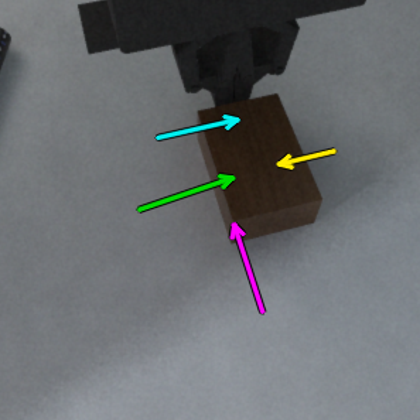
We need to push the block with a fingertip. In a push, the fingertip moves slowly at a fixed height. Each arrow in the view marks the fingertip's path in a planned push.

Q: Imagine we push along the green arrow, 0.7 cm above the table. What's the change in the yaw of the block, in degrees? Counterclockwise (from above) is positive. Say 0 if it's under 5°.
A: 0
